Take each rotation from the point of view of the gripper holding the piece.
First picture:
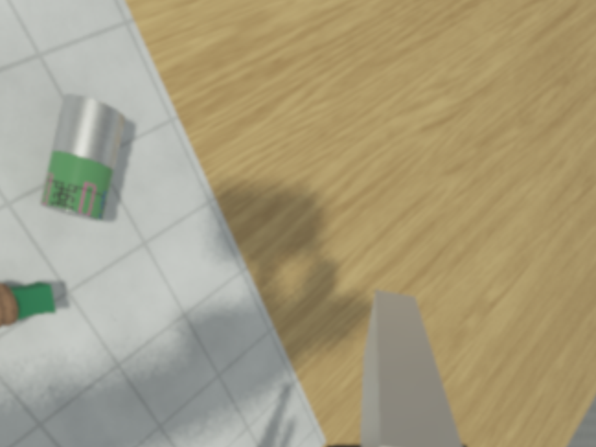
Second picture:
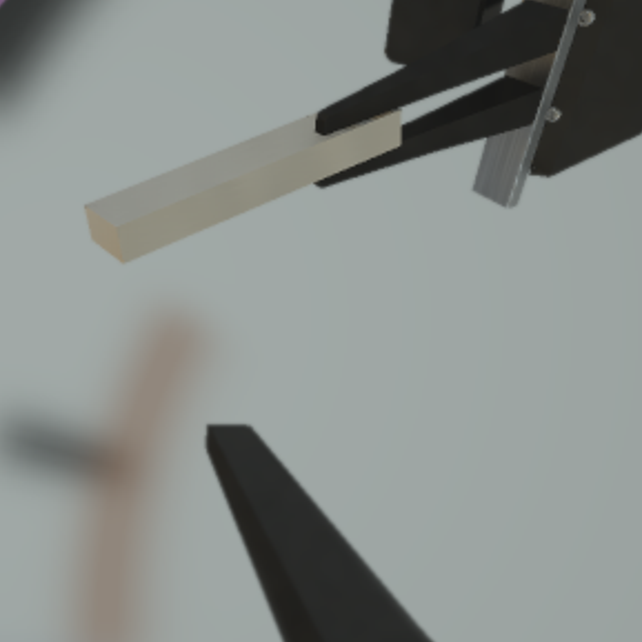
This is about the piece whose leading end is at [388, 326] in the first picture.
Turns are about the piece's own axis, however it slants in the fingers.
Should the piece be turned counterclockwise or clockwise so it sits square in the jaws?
counterclockwise
